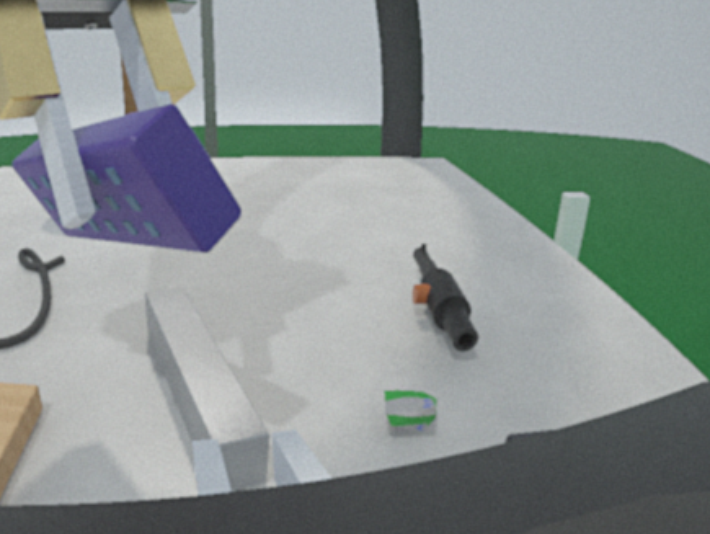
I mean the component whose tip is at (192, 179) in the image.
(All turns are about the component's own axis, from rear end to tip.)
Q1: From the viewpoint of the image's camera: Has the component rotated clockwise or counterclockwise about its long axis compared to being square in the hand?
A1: Counterclockwise
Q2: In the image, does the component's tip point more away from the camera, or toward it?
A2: Toward
